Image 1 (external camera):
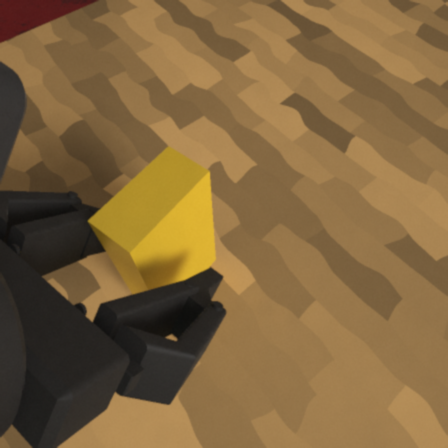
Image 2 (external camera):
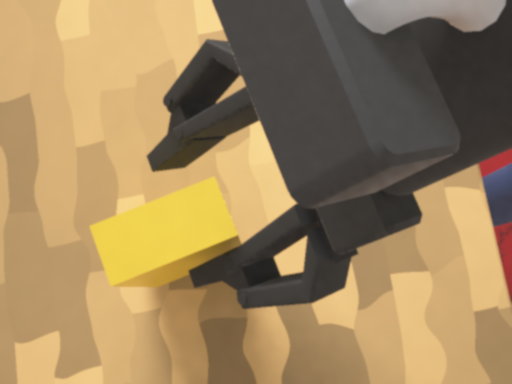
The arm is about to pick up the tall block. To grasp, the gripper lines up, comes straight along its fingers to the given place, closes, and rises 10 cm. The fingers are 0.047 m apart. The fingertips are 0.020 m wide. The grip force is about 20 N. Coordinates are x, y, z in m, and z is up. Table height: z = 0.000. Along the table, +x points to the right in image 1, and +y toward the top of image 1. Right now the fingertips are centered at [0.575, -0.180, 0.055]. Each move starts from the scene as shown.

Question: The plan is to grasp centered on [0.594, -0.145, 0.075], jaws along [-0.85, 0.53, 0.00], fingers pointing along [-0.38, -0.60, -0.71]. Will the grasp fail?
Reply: Yes.

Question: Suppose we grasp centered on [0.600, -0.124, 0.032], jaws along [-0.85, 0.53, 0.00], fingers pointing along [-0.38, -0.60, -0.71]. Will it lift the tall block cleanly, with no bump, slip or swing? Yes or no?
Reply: No

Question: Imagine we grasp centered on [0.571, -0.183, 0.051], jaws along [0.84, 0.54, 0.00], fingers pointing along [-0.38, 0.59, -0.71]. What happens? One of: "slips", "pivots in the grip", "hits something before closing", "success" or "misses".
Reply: hits something before closing

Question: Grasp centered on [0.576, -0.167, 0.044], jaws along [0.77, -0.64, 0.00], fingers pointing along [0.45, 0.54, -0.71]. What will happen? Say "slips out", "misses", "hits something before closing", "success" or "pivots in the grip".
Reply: success

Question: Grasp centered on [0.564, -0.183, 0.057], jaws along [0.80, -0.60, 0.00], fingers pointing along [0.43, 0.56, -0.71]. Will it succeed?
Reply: Yes

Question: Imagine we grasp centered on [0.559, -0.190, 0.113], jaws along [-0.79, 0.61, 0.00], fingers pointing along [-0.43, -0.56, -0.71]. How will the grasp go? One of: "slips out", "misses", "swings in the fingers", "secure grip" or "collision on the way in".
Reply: misses

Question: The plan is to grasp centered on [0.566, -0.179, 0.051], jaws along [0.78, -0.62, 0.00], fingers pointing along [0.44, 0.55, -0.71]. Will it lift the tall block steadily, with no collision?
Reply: Yes.

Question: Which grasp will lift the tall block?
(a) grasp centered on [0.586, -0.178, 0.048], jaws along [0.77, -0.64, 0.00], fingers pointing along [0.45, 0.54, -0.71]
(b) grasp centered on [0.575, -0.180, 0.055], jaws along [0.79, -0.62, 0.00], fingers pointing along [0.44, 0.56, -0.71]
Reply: (b)
